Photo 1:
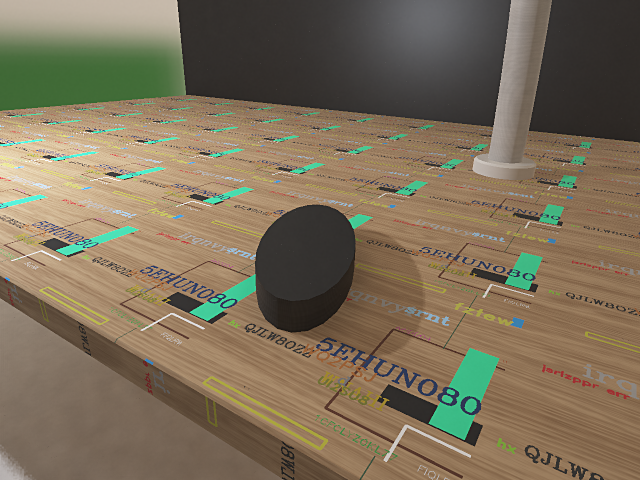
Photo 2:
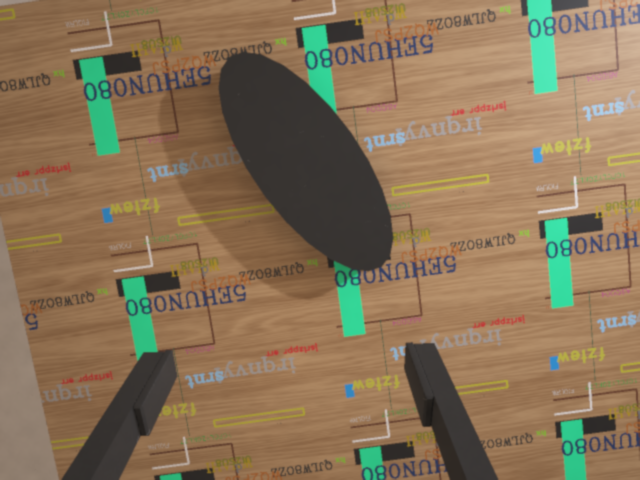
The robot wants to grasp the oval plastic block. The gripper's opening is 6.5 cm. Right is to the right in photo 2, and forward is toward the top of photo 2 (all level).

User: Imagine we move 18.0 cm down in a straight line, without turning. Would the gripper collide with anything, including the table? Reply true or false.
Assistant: false
